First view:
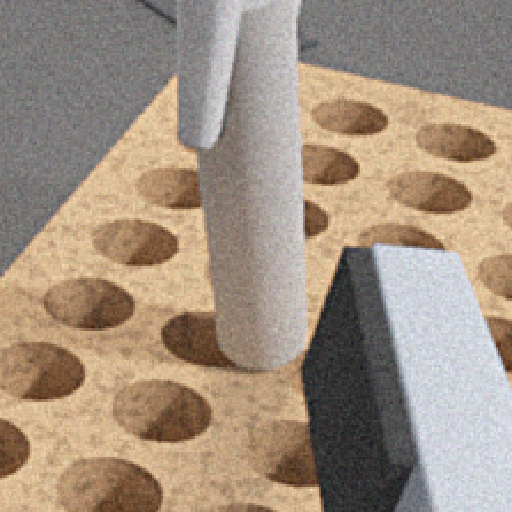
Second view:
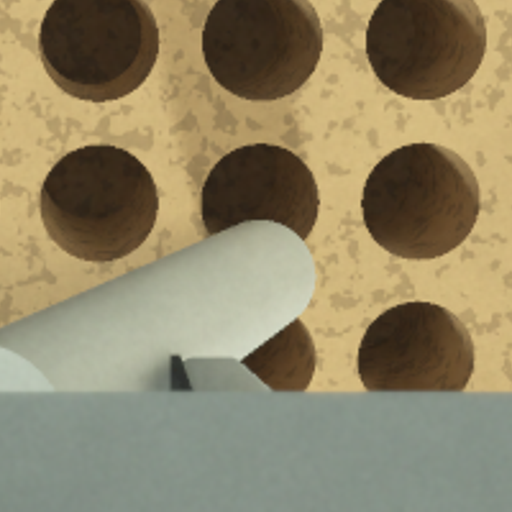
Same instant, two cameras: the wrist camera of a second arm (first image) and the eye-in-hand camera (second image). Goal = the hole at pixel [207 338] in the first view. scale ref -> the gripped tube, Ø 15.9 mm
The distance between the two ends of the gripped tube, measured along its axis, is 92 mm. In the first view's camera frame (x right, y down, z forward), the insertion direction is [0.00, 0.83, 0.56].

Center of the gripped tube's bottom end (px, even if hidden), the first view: (261, 335)
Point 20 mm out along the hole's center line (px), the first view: (219, 248)
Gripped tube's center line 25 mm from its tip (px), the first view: (255, 255)
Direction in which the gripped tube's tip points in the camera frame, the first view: [0.21, 0.58, 0.79]
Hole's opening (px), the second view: (259, 202)
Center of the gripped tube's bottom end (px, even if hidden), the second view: (263, 273)
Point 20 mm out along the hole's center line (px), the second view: (281, 224)
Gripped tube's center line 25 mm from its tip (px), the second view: (212, 302)
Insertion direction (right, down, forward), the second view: [0.00, -0.14, 0.99]
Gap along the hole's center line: 4.3 mm
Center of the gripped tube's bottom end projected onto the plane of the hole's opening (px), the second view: (258, 268)
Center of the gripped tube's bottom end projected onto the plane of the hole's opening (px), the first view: (259, 353)
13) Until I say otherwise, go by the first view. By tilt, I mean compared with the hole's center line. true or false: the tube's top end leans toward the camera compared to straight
true
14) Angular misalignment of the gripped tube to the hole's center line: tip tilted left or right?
Right
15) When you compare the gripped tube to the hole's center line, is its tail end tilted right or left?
Left
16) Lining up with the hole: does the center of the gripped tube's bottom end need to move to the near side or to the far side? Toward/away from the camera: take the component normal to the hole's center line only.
Far side
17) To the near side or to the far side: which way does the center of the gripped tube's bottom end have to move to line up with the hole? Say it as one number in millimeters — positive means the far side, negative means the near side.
2.4
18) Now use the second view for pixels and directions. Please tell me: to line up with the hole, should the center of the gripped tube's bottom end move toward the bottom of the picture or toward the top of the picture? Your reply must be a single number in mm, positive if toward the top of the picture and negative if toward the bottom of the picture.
9.8
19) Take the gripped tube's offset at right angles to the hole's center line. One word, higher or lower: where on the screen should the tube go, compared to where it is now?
higher
